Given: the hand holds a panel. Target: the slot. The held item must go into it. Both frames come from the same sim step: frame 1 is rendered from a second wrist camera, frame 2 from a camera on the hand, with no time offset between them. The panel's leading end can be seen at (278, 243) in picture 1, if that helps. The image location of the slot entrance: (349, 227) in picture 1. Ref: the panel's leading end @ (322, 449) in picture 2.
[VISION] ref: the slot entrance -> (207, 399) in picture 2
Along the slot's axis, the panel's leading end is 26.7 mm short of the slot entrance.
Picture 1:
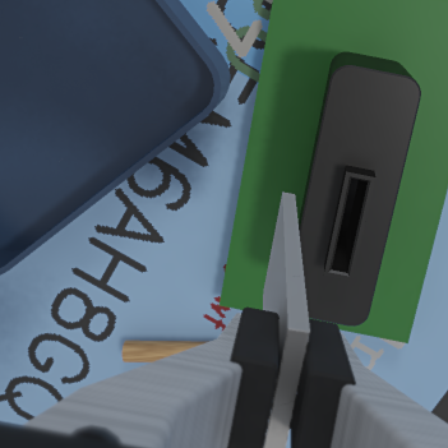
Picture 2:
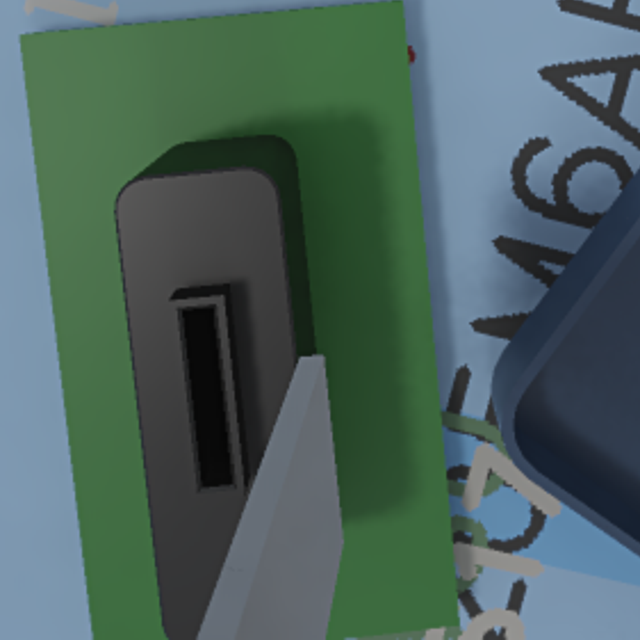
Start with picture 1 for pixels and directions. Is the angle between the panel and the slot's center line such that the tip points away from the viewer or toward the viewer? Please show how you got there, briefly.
If it were straight, the panel would be seen about 22° from end-on
It's seen about 20° from end-on
Its rear end leans 22 - 20 = 2° toward the viewer, so its tip points away from the viewer
=> away
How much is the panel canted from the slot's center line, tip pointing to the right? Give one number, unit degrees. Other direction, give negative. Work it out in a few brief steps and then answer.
Tip at (278, 243)
50 mm back along its center line: (280, 324)
If it were straight, that would be at (260, 331)
The difference has a component of 19.3 px to the right
At about 4.76 px/mm, that's 19.3 / 4.76 = 4.1 mm
Its rear end leans asin(4.1 / 50) = 5° that way, so its tip points to the left
=> -5
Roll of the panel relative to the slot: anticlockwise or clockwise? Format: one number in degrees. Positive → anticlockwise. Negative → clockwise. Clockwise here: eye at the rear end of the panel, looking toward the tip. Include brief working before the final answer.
Across its tip, its midline runs from (272, 242) to (285, 244)
Matched to the slot, that would run from (272, 242) to (285, 244)
So it's rolled about 0°
=> 0
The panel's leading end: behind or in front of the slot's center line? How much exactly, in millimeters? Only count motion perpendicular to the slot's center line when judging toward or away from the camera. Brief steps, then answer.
Picture 1: tip at (278, 243), slot at (349, 227)
Picture 2: tip at (322, 449), slot at (207, 399)
Let g be the gap along the axis, d the offset away from picture 1's camera, and s the offset to the right in picture 1
s ≈ -20.7 mm
In picture 1 it looks 3.3 mm out along the axis: 0.35 g + 0.93 d + 0.13 s = 3.3
In picture 2 it looks 1.0 mm out along the axis: 0.35 g - 0.76 d + 0.54 s = 1.0
Solving: g = 26.8 mm, d = -3.7 mm
=> 3.7 mm in front
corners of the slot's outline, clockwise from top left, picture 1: (351, 179), (368, 182), (347, 274), (331, 270)
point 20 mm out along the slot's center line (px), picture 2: (189, 443)
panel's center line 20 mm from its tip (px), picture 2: (305, 515)
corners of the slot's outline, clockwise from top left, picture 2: (181, 311), (213, 308), (232, 486), (201, 489)
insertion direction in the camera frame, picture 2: [-0.07, -0.09, 0.99]
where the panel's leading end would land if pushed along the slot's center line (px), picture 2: (329, 390)
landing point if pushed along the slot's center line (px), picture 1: (285, 212)
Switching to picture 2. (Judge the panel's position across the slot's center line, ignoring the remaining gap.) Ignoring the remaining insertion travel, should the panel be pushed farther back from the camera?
Yes.
